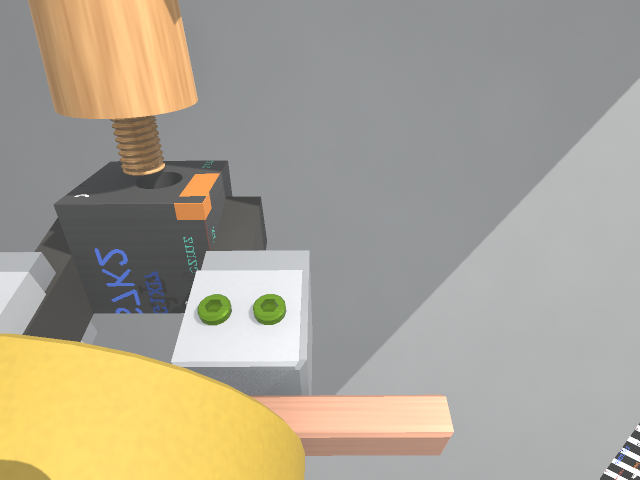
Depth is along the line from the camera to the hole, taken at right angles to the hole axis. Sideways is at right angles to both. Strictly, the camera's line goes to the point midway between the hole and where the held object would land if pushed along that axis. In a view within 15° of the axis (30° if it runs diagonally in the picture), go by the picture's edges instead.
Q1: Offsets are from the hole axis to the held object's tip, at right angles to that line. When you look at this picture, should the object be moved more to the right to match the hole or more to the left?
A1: right
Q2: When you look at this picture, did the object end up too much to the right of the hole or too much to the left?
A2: left
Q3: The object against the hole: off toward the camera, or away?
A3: away
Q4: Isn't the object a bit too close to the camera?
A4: No
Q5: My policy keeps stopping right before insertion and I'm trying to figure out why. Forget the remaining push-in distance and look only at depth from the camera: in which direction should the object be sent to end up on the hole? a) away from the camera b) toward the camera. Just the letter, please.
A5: b
